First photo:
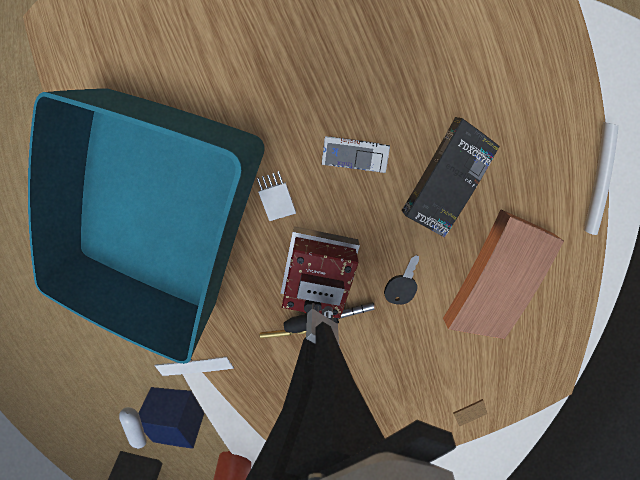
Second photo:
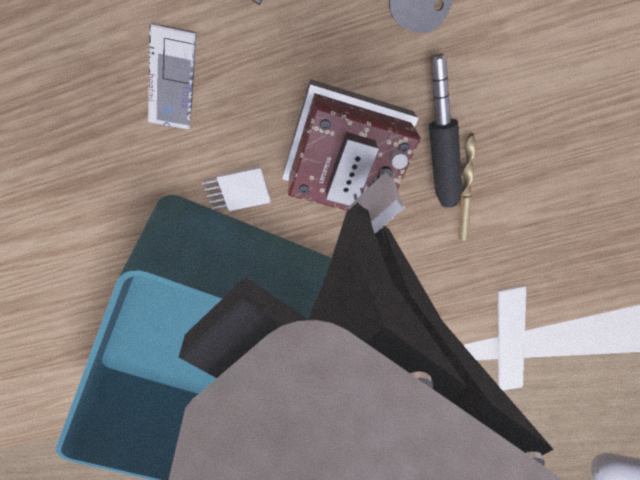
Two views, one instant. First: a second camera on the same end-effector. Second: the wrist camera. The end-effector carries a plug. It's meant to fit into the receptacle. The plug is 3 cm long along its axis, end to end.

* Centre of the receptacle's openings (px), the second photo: (351, 174)
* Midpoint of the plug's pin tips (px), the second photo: (368, 182)
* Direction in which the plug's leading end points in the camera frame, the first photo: [0.03, -0.40, 0.92]

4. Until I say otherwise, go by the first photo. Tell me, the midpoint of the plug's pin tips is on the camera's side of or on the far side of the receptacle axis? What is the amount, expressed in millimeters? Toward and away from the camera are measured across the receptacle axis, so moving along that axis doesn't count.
5.3 mm to the far side

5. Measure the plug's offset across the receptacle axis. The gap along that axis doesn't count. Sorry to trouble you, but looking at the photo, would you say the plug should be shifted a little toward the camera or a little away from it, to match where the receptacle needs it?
toward
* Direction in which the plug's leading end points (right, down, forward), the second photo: [-0.04, -0.54, 0.84]
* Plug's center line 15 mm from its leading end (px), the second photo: (373, 201)
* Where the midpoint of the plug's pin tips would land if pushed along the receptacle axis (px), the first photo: (322, 300)

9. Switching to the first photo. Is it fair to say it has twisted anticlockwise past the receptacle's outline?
No

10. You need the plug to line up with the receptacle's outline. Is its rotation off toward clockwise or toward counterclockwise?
It's off toward clockwise.
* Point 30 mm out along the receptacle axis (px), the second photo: (360, 212)
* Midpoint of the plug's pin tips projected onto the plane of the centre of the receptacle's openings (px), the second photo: (365, 172)

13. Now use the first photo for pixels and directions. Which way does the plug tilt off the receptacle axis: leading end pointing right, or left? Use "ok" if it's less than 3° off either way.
ok
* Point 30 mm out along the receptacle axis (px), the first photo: (320, 326)
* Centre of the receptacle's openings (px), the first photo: (320, 293)
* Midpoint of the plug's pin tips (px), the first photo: (322, 309)
